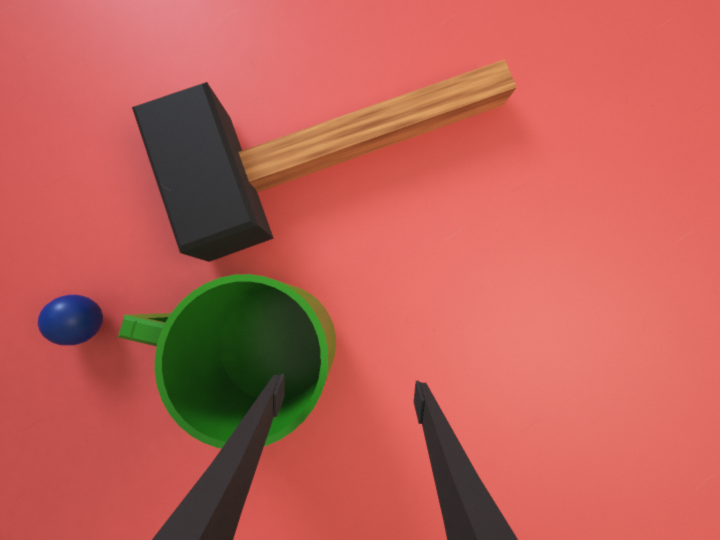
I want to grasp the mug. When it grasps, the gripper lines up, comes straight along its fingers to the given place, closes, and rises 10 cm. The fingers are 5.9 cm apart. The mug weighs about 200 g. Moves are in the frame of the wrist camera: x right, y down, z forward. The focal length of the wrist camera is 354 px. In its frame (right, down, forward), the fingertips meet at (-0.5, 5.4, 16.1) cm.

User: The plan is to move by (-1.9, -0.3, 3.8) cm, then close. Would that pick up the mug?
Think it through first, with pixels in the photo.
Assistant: Open fingertips: (265, 358) and (370, 363)
Their height above the table: 4.8 cm
Way in: clear.
The fingers overlap it by 3.3 cm from their tips.
Width at the pads: 0.9 cm
Once gripped, the pads press on it about 5° from head-on.
Weight: about 200 g
Center of mass: (256, 346)
The pads can hold that.
Answer: Yes
